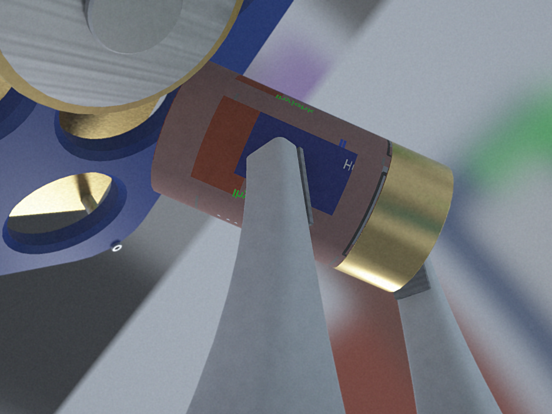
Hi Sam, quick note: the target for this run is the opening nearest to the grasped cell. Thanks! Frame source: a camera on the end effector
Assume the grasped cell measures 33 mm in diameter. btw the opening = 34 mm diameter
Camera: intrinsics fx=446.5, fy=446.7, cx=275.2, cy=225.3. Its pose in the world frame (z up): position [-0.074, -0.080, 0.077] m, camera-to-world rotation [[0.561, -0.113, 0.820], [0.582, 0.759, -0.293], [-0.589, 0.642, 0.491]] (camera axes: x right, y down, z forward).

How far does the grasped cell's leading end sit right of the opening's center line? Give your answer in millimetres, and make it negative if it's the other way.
8.2

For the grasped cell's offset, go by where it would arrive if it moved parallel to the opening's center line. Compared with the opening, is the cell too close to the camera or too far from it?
Too close

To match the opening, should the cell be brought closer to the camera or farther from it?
Farther

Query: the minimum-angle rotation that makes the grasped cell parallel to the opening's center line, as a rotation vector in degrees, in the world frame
[16, 0, 30]

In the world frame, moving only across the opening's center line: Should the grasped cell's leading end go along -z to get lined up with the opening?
No

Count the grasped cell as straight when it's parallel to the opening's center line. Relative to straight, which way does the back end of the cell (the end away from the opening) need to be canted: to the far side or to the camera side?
Camera side

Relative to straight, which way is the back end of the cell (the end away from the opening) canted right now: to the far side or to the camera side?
Far side

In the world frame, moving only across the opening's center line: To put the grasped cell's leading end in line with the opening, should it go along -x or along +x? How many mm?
+x, 0.8 mm

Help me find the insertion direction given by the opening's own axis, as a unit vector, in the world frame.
[0.00, -1.00, 0.00]

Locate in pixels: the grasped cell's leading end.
(181, 127)

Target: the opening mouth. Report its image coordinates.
(128, 109)

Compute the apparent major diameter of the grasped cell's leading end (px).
142 px

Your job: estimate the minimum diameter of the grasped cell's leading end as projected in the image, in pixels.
34 px

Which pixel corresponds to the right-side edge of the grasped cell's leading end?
(209, 65)

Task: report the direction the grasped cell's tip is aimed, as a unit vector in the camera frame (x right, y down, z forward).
[-0.92, -0.39, -0.04]

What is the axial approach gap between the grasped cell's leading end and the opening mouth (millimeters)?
18.2 mm

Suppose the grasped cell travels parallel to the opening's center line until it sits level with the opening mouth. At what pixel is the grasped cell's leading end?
(143, 76)

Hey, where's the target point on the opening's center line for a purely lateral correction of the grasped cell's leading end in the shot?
(163, 159)
